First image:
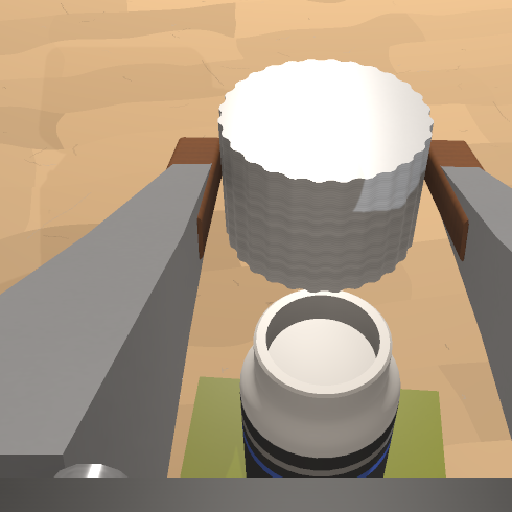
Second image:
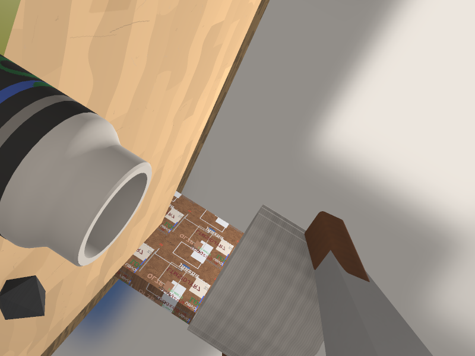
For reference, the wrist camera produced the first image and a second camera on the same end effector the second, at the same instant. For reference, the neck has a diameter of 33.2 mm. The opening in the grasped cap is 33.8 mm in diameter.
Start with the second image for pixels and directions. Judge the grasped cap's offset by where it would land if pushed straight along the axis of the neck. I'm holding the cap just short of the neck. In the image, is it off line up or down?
up

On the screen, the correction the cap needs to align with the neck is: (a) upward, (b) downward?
(b) downward

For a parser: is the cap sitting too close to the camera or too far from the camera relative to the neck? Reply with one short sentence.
It is too far from the camera.

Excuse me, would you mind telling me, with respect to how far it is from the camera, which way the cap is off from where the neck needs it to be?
Too far from the camera
